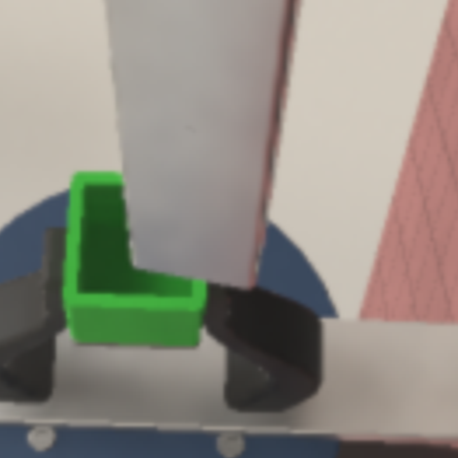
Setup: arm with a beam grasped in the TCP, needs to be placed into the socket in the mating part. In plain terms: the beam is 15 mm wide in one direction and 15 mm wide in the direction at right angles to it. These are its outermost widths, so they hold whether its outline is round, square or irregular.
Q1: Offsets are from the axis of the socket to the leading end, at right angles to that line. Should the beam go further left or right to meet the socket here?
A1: left
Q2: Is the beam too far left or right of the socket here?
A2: right
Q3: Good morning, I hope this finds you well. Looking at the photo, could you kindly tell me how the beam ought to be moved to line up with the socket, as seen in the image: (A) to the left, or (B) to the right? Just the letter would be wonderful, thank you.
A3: A
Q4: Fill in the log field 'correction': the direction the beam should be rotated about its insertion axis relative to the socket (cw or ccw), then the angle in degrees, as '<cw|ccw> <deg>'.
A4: ccw 9
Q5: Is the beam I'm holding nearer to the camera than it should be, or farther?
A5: It's nearer than it should be.
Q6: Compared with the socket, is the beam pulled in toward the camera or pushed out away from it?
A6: Pulled in
